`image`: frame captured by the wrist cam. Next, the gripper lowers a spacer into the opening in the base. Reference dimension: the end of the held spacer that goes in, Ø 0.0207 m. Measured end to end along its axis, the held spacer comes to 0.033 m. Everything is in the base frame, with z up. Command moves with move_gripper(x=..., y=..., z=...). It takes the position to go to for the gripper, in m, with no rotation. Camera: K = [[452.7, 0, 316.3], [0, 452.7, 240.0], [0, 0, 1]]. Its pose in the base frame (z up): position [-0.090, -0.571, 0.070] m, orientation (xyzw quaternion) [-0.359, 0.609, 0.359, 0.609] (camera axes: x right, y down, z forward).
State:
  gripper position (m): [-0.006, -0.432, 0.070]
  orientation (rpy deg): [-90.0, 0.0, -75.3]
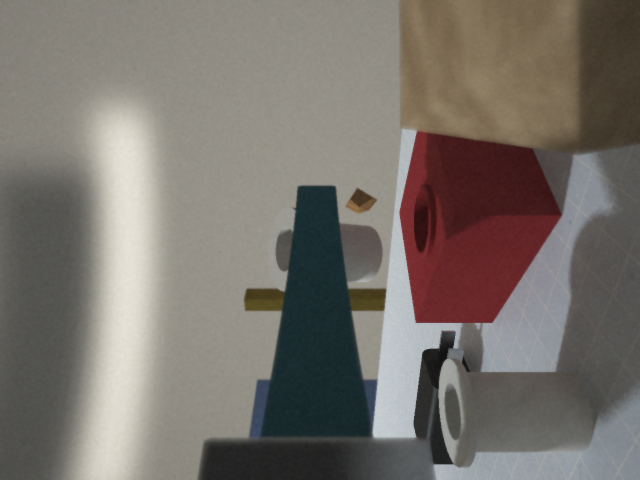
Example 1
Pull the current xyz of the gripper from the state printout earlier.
[-0.006, -0.432, 0.070]
